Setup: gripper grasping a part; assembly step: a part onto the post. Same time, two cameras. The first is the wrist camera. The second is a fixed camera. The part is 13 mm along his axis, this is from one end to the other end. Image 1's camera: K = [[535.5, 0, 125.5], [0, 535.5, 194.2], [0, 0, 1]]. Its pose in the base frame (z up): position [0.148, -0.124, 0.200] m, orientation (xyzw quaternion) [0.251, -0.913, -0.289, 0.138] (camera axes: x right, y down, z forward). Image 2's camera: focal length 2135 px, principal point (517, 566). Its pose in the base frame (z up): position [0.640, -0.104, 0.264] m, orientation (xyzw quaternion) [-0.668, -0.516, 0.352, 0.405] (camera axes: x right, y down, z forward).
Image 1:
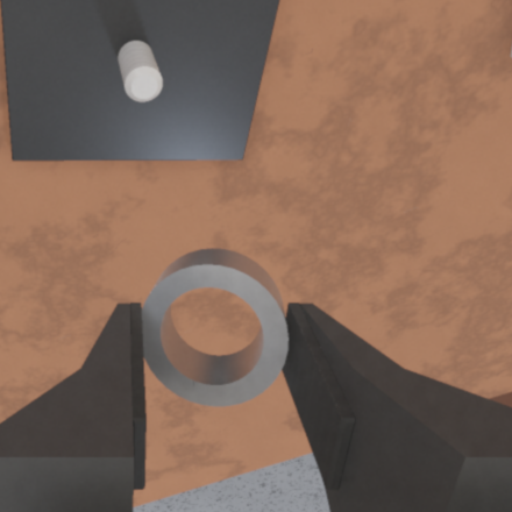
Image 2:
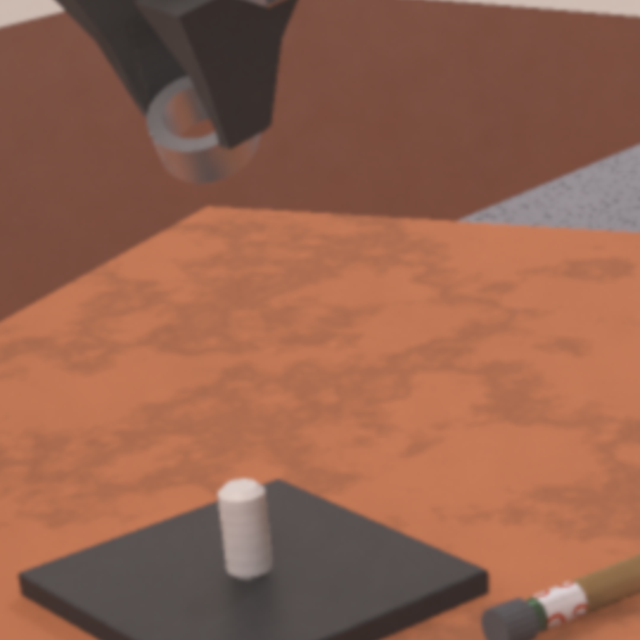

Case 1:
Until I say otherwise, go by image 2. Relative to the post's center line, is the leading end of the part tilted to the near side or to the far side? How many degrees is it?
Far side, 33 degrees
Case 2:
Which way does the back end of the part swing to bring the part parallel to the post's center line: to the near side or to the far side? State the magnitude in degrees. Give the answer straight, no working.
Far side, 33 degrees
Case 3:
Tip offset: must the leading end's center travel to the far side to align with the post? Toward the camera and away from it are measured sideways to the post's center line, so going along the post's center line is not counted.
No
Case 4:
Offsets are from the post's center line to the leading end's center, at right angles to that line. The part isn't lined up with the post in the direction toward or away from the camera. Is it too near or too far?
Too far
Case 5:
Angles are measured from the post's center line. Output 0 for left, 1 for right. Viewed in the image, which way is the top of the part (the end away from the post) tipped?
0
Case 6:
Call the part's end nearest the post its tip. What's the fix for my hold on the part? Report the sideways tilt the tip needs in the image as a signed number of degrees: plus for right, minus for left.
-11°
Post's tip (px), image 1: (144, 87)
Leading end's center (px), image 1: (215, 312)
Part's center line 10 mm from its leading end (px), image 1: (212, 331)
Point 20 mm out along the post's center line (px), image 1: (153, 115)
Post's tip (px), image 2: (240, 485)
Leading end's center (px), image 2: (210, 144)
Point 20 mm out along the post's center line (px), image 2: (232, 418)
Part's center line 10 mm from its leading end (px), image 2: (199, 118)
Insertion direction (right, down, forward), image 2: [0.05, 0.90, 0.42]
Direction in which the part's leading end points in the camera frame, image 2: [0.14, 0.50, 0.85]
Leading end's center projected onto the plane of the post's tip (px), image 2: (248, 479)
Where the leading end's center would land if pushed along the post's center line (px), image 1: (148, 97)
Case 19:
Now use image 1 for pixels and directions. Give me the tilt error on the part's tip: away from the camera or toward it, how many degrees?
Away from the camera, 33°
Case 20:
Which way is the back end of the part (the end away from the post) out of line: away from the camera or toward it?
Toward it
